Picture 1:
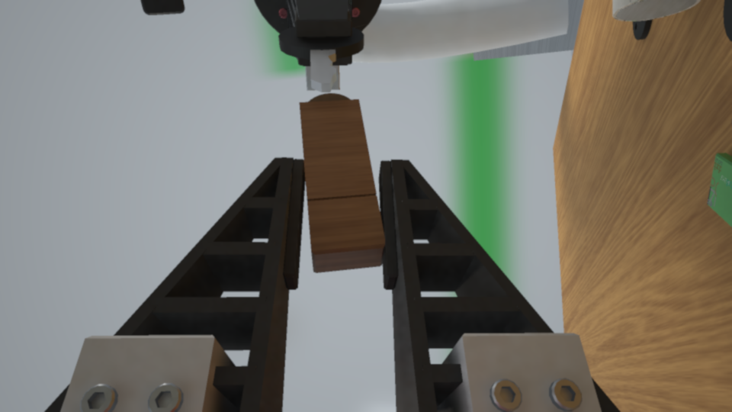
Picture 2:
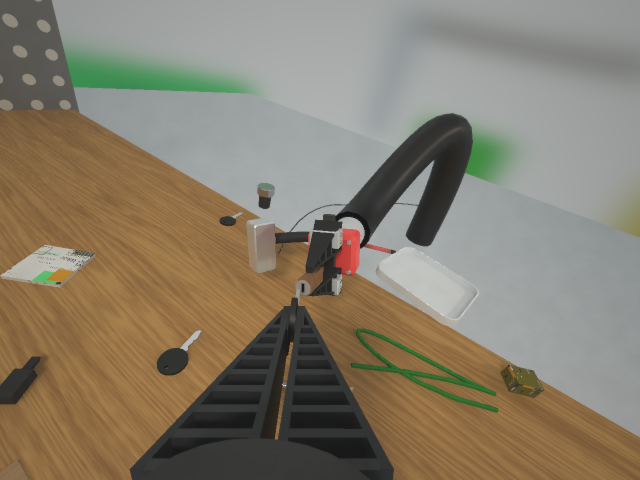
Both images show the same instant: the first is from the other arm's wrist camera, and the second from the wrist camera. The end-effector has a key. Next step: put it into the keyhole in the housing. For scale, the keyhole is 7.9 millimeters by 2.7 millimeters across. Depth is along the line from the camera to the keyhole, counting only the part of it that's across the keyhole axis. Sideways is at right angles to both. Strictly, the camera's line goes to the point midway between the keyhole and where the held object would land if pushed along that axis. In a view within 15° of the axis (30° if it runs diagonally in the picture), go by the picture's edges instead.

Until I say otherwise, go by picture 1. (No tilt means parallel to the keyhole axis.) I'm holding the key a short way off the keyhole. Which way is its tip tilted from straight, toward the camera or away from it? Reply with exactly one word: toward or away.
toward

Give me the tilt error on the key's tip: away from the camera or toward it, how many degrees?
Toward the camera, 19°

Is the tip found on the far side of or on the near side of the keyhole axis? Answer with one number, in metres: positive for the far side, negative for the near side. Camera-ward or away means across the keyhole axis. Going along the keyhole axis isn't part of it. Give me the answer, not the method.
0.000

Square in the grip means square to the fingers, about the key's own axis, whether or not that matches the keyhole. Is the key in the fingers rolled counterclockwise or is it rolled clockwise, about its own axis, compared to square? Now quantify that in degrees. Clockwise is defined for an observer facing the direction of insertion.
0°

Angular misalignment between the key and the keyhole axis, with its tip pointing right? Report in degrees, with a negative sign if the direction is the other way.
-1

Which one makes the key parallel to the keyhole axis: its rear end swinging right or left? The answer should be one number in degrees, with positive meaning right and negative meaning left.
-1
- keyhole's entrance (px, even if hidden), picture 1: [329, 114]
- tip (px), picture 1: [325, 87]
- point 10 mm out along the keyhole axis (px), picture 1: [326, 86]
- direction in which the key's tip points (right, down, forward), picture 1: [0.11, 0.60, -0.79]
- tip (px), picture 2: [298, 292]
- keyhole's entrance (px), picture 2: [303, 287]
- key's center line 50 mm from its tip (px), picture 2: [293, 327]
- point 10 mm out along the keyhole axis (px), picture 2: [298, 292]
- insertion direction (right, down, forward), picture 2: [0.32, -0.20, 0.93]
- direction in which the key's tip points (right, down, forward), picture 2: [-0.01, -0.26, 0.97]
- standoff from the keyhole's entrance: 0.010 m
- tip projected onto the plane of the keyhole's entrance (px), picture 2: [303, 287]
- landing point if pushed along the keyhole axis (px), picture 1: [329, 114]
